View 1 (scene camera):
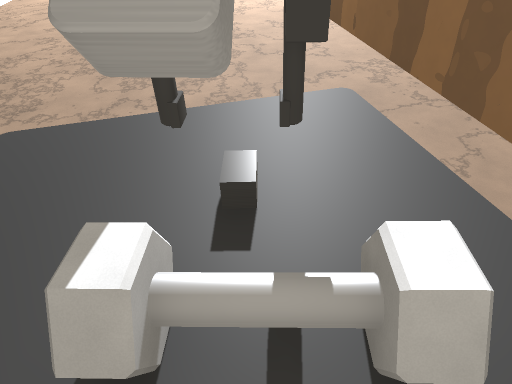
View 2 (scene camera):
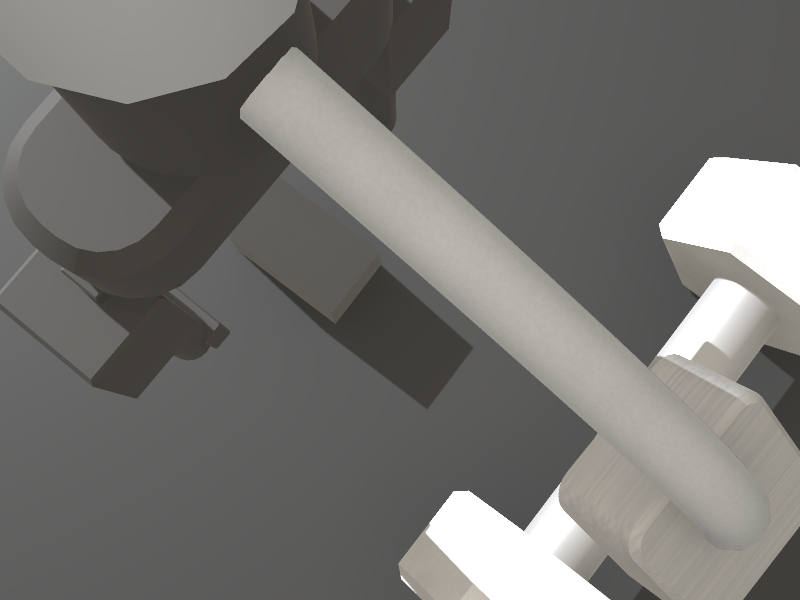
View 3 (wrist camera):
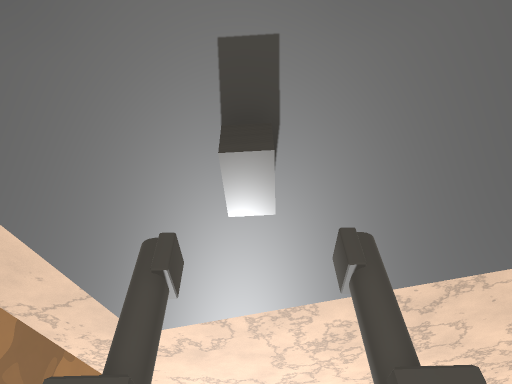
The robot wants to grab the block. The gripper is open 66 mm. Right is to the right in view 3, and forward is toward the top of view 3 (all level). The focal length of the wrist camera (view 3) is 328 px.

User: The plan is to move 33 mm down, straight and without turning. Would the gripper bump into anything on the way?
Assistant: No.

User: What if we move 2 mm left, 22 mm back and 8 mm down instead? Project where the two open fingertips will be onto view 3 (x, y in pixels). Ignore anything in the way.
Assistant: [184, 262] and [319, 259]

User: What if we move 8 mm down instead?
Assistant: [183, 233] and [331, 229]

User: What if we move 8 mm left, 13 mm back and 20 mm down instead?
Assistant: [173, 231] and [306, 227]
